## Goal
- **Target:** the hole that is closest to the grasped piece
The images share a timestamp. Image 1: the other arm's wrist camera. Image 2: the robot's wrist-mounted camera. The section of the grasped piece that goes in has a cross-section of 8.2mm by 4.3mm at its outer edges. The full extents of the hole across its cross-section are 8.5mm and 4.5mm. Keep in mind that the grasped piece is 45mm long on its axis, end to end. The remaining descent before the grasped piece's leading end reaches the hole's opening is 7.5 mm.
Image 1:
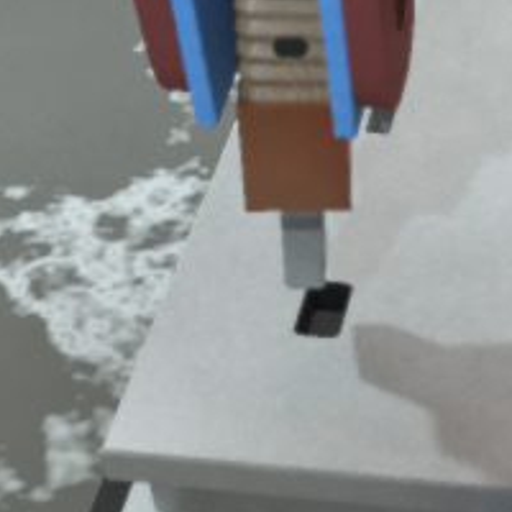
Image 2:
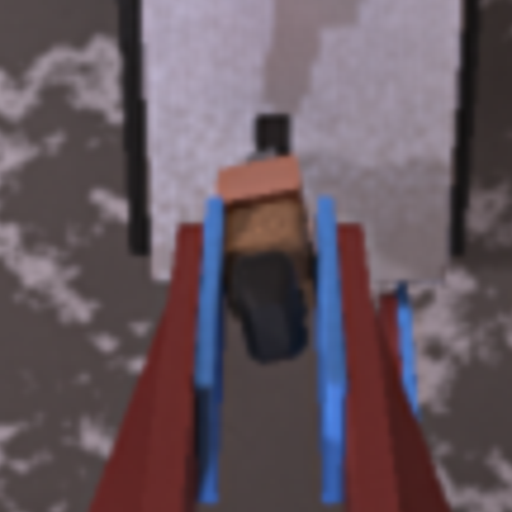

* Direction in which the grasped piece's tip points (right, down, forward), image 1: [-0.06, 0.77, 0.64]
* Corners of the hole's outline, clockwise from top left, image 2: (257, 115), (288, 115), (288, 167), (257, 167)
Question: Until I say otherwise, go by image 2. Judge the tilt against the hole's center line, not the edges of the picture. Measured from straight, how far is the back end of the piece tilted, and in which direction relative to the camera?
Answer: 7°, toward the camera
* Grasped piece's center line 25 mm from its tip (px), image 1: (293, 55)
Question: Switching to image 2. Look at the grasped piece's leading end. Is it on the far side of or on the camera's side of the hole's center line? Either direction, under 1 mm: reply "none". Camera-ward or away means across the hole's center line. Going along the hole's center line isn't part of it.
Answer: Far side
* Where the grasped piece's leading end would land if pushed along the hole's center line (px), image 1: (312, 318)
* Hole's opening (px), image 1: (323, 308)
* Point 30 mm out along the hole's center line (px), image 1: (299, 83)
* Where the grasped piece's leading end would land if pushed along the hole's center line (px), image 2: (266, 152)
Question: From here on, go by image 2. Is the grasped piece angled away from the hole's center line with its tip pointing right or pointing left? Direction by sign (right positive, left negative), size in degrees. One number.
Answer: -1
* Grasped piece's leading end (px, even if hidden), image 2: (266, 177)
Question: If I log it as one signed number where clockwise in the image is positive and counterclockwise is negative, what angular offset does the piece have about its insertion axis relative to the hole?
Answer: -11°
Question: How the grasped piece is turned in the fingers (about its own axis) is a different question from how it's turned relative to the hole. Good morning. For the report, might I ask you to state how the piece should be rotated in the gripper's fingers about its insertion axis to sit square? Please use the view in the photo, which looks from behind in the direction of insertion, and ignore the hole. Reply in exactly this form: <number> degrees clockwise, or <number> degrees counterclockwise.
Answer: 11 degrees clockwise
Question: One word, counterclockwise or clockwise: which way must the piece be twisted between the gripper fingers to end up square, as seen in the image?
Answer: clockwise
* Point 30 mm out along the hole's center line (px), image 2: (273, 253)
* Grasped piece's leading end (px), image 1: (306, 267)
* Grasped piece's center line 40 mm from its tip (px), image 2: (270, 310)
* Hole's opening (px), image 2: (272, 141)
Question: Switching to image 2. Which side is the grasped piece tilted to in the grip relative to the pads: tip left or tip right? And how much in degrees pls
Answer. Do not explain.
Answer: Left, 1°
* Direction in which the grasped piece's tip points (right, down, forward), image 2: [-0.01, -0.27, 0.96]
